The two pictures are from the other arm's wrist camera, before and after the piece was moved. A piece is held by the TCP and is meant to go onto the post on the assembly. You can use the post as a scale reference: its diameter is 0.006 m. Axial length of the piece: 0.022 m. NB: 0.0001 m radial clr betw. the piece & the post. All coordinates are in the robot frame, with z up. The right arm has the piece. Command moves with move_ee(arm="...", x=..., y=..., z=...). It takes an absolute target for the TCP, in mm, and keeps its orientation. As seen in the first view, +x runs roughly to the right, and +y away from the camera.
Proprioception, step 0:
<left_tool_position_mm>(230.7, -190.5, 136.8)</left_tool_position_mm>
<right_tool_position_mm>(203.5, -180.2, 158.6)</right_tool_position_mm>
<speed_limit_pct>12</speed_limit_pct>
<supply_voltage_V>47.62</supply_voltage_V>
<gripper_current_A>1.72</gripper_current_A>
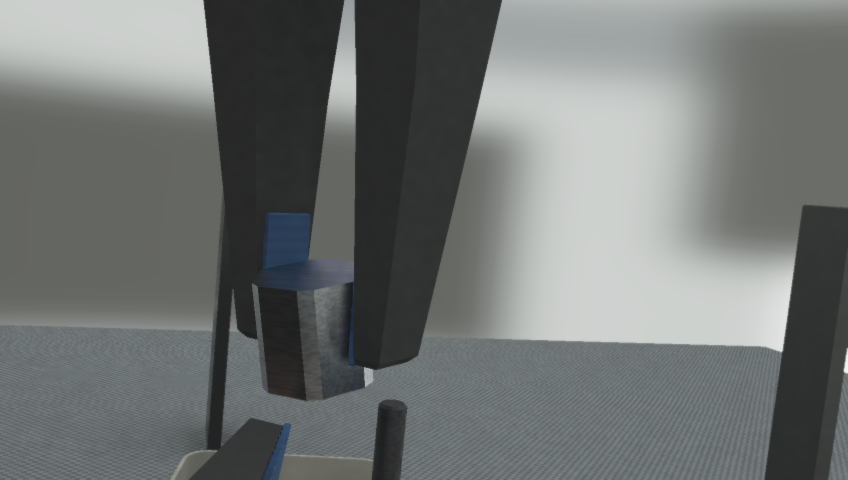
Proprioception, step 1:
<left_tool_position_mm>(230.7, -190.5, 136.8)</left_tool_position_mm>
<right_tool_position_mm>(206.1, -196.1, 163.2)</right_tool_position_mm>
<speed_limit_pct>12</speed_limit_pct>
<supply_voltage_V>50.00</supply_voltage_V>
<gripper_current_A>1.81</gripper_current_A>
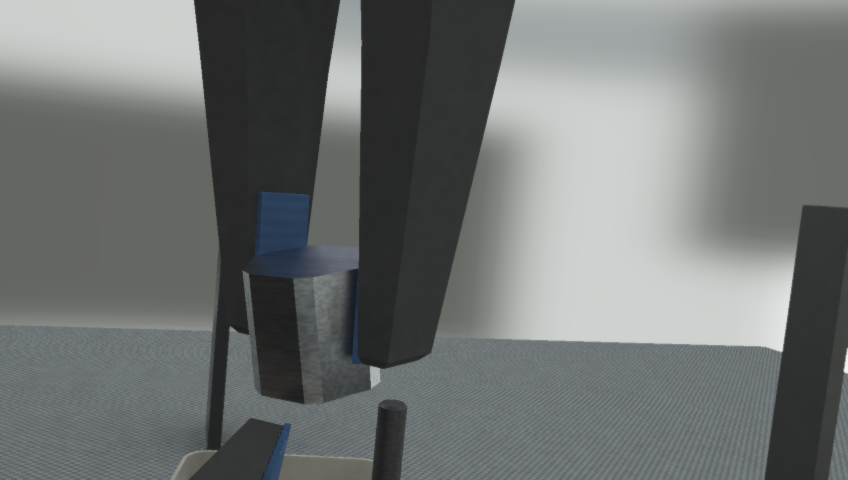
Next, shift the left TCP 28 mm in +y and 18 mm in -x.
move_ee(arm="left", x=212.7, y=-162.5, z=136.8)

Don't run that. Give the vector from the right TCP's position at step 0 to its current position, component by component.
(2.6, -15.9, 4.6)

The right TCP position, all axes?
(206.1, -196.1, 163.2)
